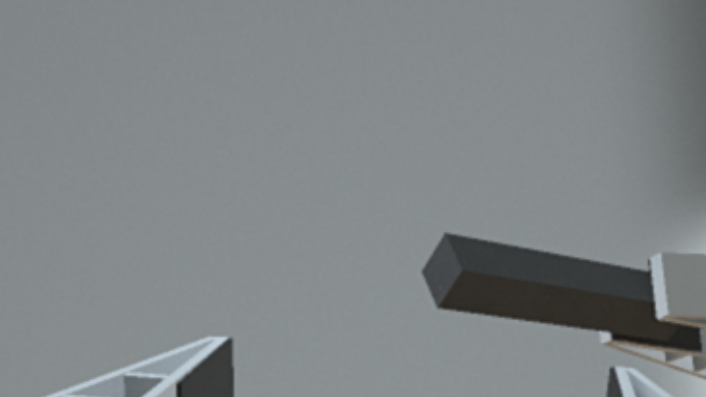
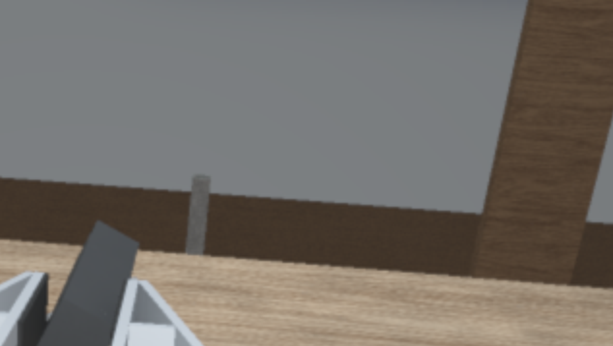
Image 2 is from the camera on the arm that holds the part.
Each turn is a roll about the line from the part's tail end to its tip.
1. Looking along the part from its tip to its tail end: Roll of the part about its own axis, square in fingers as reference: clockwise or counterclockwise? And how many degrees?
25° counterclockwise
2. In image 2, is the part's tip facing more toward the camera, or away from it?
Away
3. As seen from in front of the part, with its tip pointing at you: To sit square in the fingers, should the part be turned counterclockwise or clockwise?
Clockwise
